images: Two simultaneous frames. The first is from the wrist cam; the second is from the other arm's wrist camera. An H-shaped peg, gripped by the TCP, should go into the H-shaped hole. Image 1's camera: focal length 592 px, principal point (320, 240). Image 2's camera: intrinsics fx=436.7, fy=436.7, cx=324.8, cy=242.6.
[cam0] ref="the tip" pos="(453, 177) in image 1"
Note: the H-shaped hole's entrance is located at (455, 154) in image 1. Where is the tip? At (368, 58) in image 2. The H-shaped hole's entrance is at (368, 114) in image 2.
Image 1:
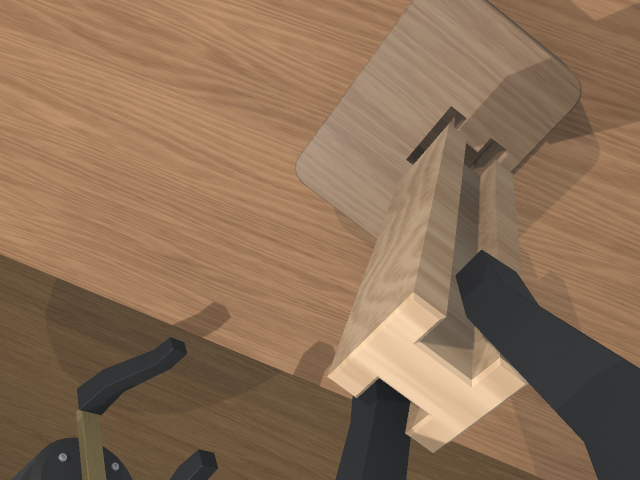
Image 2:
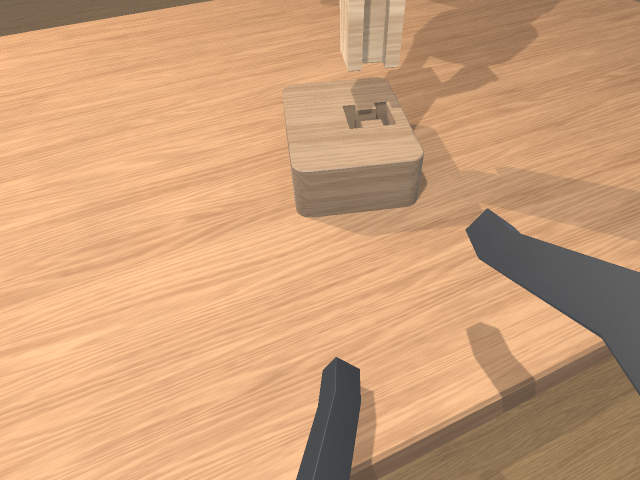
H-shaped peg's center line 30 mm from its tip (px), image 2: (370, 9)
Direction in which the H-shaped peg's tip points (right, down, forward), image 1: [0.25, -0.45, 0.86]
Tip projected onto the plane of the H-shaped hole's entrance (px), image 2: (366, 113)
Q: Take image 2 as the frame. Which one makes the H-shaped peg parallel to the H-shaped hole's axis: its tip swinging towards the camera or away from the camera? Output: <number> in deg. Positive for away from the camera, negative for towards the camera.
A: -3
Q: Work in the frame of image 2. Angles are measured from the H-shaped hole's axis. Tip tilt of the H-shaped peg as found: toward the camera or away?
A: As found, the tip is tilted 3° away from the camera.
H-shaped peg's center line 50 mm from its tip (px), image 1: (446, 230)
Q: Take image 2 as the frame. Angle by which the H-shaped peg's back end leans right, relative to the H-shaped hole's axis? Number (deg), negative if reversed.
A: 1
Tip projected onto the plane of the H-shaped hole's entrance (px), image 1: (455, 150)
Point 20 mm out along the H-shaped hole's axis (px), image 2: (369, 87)
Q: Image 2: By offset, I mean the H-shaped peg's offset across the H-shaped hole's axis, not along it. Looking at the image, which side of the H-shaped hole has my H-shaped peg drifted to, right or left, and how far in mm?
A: Left, 1.8 mm
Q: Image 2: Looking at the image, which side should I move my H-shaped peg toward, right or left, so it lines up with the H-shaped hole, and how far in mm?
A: Right, 1.8 mm
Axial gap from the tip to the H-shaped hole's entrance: 39.4 mm
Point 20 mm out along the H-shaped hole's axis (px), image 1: (454, 168)
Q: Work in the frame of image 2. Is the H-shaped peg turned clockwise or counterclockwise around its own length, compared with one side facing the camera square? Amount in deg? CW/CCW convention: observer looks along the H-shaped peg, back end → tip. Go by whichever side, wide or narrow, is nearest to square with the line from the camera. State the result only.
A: Counterclockwise, 13 degrees
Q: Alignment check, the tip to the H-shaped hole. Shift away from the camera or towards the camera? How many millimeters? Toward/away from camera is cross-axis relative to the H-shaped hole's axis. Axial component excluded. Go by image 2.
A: Towards, 1.4 mm
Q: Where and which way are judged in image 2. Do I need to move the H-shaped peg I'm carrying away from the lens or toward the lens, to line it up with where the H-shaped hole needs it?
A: I need to move it toward the lens.
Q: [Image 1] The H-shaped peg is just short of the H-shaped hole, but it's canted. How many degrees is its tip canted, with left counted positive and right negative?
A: -2°
